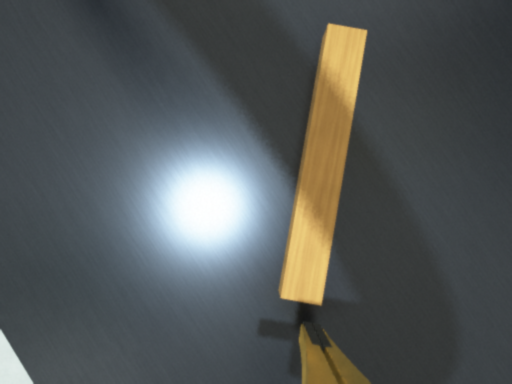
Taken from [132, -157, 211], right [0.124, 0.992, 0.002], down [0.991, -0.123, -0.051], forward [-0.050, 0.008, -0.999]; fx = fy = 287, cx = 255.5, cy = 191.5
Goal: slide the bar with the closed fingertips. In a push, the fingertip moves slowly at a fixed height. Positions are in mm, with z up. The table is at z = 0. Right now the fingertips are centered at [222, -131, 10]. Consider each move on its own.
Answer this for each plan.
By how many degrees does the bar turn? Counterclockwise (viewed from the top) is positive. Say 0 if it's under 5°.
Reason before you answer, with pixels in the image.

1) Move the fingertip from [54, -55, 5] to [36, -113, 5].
Center of mass: [322, 162]
Path: [381, 84] to [299, 69]
Looking along the push, its line passes 66 mm right of the center of mass.
Pushing on the right turns it counterclockwise.
Answer: 24

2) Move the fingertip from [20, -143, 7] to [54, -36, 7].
Center of mass: [322, 162]
Path: [255, 52] to [407, 79]
Looking along the push, its line passes 71 mm left of the center of mass.
Pushing on the left turns it clockwise.
Answer: -34

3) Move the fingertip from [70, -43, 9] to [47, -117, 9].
Center of mass: [322, 162]
Path: [402, 100] to [296, 81]
Looking along the push, its line passes 54 mm right of the center of mass.
Pushing on the right turns it counterclockwise.
Answer: 26

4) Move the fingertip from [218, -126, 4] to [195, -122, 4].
Center of mass: [322, 162]
Path: [314, 323] to [315, 289]
The line of the push goes through the center of mass.
That leaves almost no lever to turn it.
Answer: 0

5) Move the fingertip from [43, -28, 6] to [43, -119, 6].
Center of mass: [322, 162]
Path: [416, 63] to [293, 79]
Looking along the push, its line passes 64 mm right of the center of mass.
Pushing on the right turns it counterclockwise.
Answer: 27
